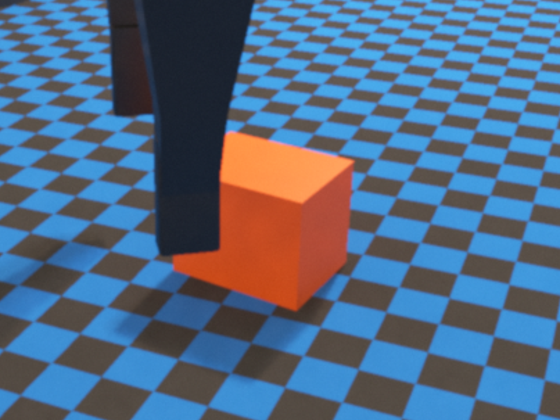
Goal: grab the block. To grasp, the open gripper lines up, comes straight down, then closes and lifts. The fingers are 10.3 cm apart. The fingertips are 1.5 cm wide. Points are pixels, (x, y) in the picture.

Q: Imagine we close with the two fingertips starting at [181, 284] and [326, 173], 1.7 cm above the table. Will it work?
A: Yes
